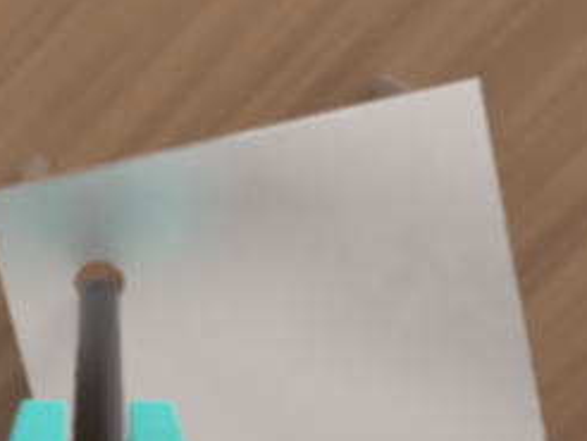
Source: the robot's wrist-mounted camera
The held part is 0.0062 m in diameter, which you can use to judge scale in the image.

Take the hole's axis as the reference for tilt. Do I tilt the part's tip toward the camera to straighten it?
No.
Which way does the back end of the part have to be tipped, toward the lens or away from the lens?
Toward the lens
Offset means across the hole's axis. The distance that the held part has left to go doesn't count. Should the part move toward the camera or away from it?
toward
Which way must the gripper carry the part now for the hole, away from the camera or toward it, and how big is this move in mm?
Toward the camera, 1 mm.
